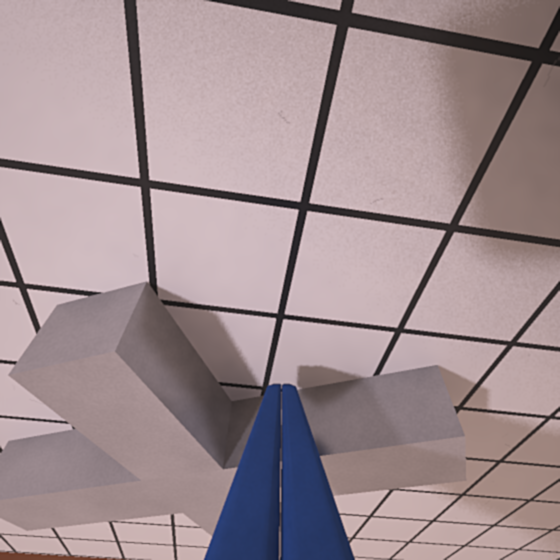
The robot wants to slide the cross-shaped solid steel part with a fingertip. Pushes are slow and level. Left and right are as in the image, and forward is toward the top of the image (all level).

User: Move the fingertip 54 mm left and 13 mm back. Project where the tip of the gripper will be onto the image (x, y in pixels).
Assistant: (111, 415)

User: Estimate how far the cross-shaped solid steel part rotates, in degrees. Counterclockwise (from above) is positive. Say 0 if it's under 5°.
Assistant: 26
